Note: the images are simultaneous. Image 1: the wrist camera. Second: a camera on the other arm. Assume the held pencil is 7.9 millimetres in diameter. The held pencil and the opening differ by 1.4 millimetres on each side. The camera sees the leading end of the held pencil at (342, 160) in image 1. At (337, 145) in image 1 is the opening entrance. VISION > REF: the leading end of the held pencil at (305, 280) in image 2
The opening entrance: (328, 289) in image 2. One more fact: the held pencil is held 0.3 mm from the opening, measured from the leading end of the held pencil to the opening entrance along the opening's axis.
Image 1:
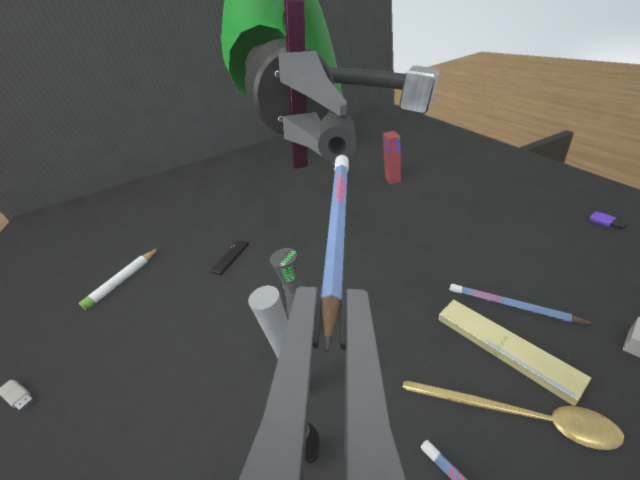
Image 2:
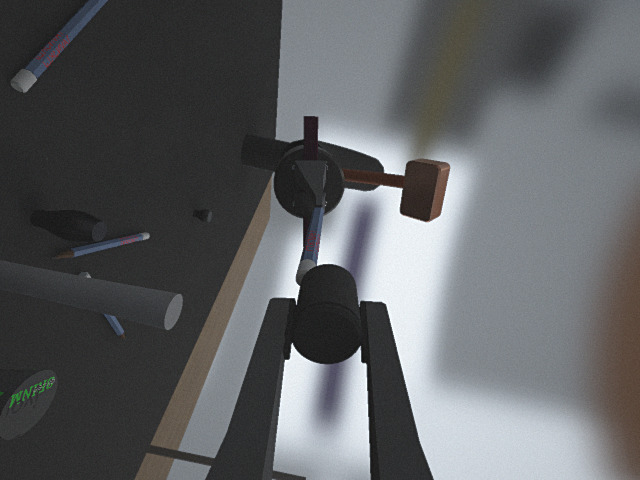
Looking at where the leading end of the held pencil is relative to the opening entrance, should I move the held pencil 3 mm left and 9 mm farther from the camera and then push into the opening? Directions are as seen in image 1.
Not yet. That move goes the wrong way. Swing the held pencil's back end 2° right, pivoting on its leading end. Shift the held pencil 3 mm left and 9 mm closer to the camera. Then guide it straight in.
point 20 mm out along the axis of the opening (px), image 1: (336, 161)
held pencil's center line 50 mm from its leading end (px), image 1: (338, 207)
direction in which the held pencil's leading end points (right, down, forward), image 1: [0.08, -0.64, 0.76]
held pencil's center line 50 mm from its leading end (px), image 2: (313, 237)
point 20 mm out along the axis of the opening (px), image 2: (329, 266)
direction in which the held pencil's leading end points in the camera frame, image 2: [-0.03, 0.34, -0.94]
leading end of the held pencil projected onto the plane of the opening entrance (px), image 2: (304, 280)
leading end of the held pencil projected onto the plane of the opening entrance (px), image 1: (342, 160)
